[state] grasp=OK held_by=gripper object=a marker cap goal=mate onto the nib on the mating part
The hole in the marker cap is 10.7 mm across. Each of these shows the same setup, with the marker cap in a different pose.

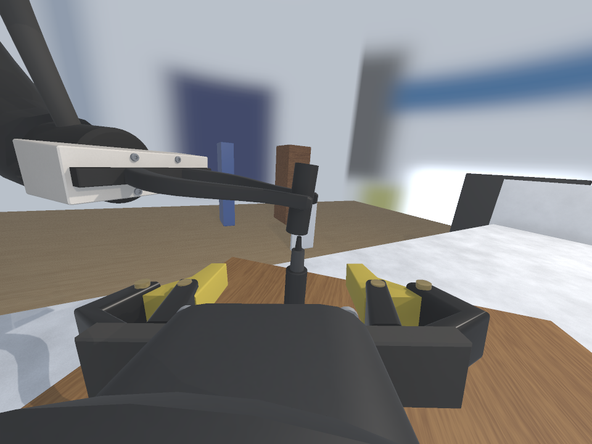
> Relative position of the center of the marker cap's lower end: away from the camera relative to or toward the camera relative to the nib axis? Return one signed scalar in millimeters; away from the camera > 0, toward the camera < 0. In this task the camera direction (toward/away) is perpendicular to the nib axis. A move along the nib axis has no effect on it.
0.3
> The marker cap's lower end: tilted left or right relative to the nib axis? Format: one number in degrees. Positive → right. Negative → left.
-4
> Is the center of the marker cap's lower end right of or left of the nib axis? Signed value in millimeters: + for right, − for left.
-1.8
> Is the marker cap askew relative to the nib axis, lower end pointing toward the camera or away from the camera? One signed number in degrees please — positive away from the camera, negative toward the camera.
-2
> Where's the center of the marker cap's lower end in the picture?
(296,231)
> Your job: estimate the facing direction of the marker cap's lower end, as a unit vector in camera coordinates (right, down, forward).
[-0.14, 0.96, 0.25]

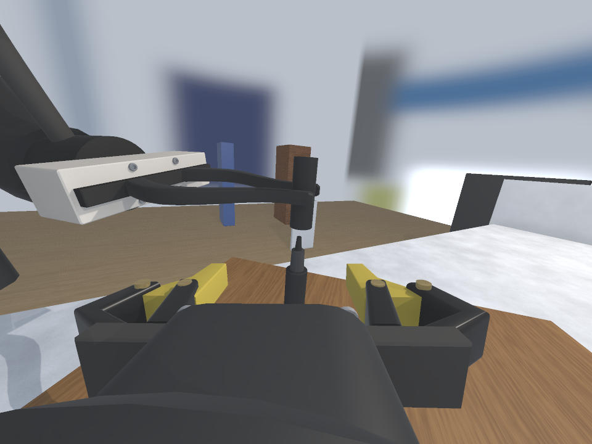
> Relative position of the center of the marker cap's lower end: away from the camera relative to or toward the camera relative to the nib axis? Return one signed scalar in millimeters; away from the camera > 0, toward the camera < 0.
0.1
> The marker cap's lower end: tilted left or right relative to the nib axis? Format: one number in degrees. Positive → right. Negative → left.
0
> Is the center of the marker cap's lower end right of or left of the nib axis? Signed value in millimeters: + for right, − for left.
0.5
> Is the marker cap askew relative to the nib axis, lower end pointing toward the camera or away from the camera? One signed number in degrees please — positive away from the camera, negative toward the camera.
0
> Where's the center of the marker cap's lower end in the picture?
(300,226)
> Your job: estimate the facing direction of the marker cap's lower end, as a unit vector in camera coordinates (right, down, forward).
[-0.07, 0.96, 0.27]

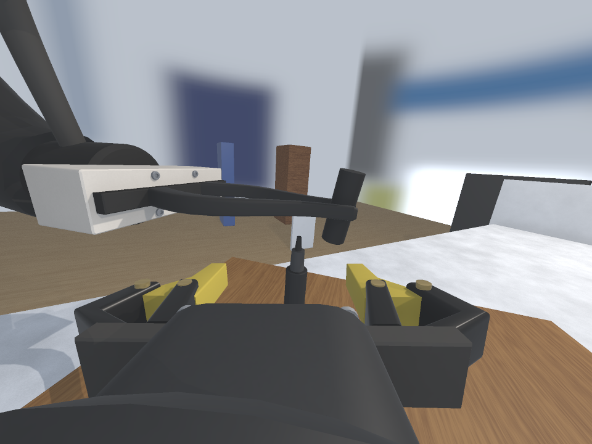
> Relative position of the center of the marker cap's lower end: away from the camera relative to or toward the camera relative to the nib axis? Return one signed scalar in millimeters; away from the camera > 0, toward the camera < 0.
-2.0
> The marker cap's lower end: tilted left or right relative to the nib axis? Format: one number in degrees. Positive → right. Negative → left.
-8
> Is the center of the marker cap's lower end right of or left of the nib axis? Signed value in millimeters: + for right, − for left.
21.0
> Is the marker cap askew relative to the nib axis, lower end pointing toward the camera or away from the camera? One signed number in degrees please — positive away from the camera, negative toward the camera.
6
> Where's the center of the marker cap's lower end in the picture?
(332,239)
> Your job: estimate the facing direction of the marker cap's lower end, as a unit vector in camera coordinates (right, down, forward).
[-0.19, 0.91, 0.38]

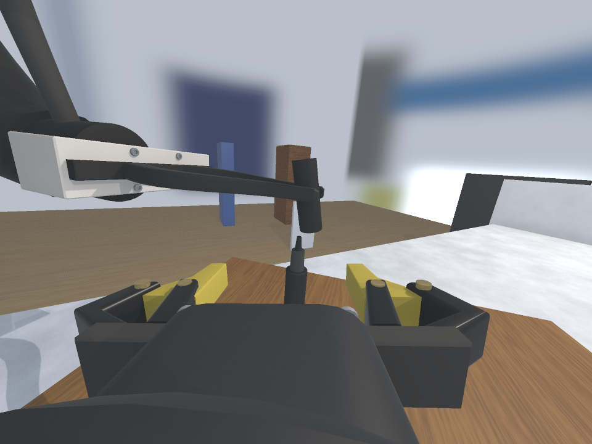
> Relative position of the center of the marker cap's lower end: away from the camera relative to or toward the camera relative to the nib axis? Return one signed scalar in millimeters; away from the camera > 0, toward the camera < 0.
-1.6
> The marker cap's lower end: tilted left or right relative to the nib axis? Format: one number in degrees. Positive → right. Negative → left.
10
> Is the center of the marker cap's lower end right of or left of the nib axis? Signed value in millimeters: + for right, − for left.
7.0
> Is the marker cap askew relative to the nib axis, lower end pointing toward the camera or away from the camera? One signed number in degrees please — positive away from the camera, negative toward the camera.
2
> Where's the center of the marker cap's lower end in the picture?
(311,229)
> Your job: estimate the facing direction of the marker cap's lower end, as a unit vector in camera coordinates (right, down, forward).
[0.12, 0.95, 0.29]

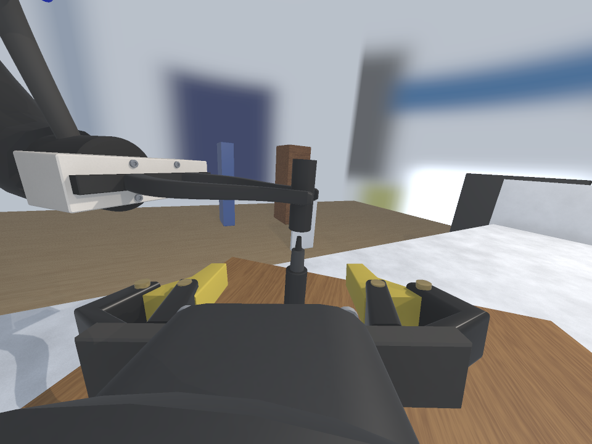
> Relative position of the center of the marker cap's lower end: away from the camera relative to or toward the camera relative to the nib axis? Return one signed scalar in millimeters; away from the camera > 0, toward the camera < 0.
0.0
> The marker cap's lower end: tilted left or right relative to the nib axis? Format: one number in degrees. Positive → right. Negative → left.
0
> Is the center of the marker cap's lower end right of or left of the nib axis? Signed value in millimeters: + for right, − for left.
0.0
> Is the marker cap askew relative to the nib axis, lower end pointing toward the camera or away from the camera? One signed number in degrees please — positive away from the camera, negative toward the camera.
0
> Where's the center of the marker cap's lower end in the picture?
(299,228)
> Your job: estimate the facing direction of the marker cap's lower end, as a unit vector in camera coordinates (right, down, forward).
[-0.07, 0.96, 0.27]

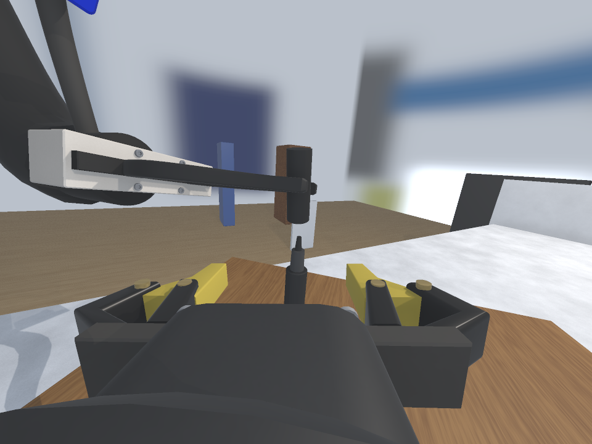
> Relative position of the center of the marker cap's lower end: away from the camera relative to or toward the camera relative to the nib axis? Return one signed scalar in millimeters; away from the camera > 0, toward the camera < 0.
0.7
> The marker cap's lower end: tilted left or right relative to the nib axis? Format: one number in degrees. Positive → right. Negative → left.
3
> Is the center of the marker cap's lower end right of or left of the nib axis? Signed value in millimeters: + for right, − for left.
-1.5
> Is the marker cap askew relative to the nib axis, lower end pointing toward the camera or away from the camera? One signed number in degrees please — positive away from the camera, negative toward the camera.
10
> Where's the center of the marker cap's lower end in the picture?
(298,219)
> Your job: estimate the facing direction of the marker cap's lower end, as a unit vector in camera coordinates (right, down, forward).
[-0.01, 0.90, 0.43]

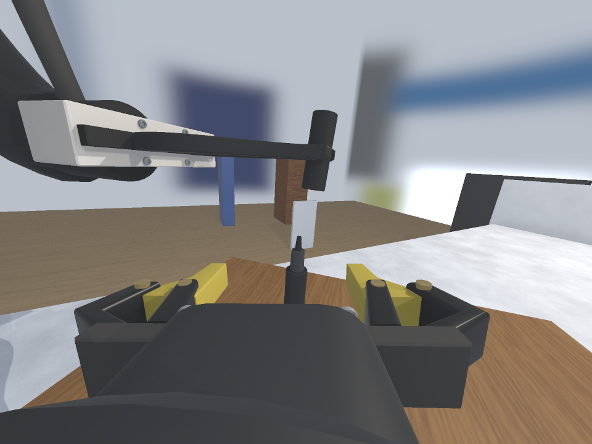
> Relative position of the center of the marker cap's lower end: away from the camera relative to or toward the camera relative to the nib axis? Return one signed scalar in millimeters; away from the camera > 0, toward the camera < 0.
0.6
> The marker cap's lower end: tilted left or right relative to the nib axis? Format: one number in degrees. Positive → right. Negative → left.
-4
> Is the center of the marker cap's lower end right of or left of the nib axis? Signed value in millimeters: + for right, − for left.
6.2
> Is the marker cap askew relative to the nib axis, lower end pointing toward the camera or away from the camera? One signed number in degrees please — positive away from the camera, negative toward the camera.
-4
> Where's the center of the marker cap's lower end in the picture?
(312,189)
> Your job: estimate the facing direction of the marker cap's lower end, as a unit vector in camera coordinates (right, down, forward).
[-0.14, 0.97, 0.21]

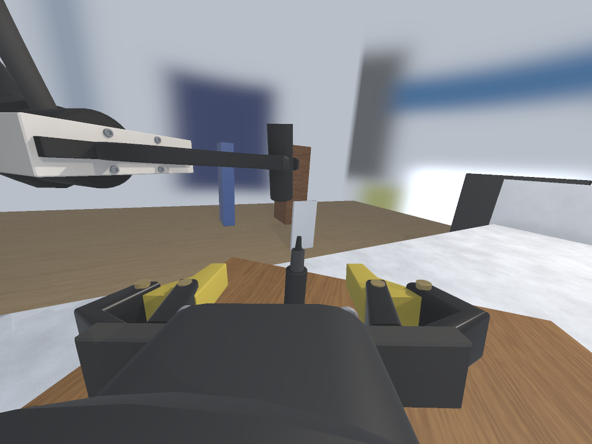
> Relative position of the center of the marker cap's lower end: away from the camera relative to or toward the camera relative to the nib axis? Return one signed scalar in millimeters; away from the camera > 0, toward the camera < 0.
4.7
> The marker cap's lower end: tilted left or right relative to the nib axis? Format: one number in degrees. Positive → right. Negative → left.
3
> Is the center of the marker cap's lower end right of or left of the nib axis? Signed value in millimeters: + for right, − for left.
-12.5
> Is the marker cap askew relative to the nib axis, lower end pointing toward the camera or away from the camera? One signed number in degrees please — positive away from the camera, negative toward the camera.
10
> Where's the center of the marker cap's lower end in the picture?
(281,198)
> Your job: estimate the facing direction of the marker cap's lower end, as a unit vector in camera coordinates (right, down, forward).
[-0.01, 0.90, 0.44]
